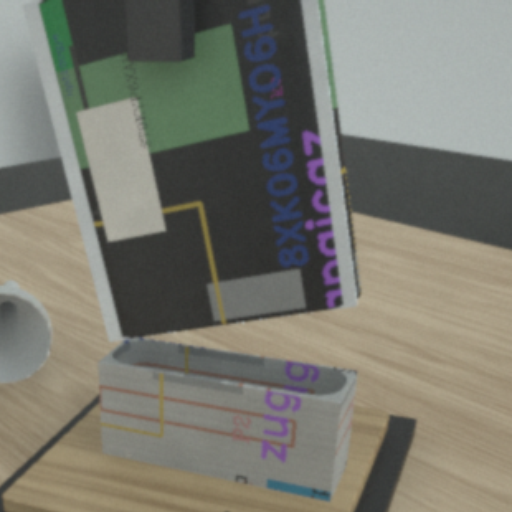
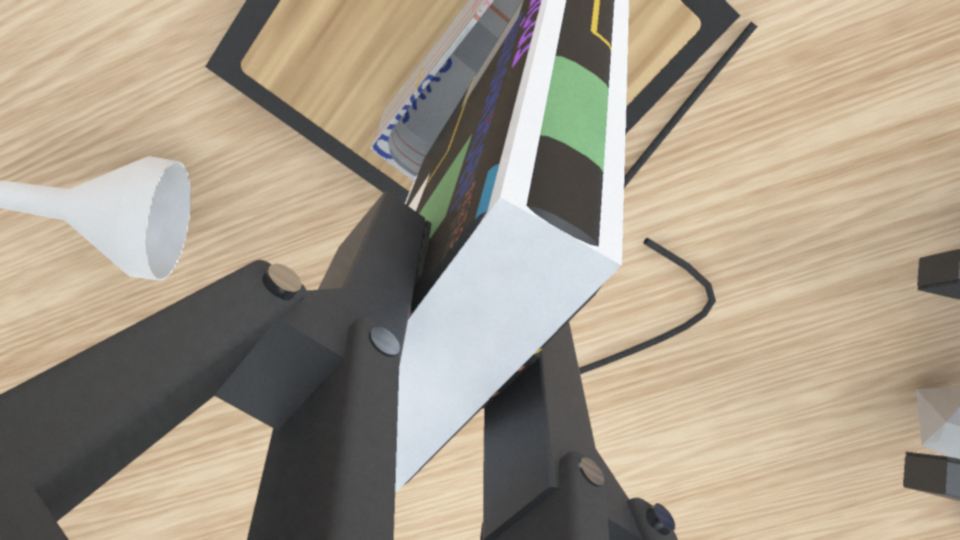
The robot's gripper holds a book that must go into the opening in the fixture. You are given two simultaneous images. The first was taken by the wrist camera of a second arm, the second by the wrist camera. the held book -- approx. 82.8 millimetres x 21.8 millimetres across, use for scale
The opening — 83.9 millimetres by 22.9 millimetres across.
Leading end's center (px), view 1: (233, 315)
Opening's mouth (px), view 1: (224, 365)
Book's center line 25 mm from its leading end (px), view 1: (218, 241)
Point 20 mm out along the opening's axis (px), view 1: (226, 311)
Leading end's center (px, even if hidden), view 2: (510, 92)
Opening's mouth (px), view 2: (487, 70)
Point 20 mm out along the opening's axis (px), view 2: (487, 90)
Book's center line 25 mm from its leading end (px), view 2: (498, 139)
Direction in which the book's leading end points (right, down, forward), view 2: [0.16, -0.65, 0.74]
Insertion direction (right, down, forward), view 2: [0.01, -0.52, 0.86]
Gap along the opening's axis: 21 mm
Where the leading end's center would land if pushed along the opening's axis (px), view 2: (509, 70)
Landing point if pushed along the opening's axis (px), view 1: (230, 373)
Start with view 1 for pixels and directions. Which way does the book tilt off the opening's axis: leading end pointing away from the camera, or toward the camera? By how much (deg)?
5 deg toward
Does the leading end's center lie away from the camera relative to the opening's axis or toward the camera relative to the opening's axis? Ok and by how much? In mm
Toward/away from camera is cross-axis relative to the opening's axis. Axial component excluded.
6 mm toward
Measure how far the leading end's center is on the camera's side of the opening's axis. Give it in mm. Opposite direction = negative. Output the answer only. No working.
6
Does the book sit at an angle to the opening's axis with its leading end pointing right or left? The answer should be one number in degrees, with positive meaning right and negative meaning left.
13
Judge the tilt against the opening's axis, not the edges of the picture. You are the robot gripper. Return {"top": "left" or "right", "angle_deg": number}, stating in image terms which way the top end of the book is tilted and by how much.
{"top": "left", "angle_deg": 13}
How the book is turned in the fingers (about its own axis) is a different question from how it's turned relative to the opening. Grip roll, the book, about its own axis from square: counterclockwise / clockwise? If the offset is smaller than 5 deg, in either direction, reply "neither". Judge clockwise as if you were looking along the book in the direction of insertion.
Counterclockwise
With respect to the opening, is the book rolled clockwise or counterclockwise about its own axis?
Counterclockwise
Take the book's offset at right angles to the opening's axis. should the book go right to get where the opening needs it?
no
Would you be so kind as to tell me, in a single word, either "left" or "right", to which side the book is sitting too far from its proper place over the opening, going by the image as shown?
right
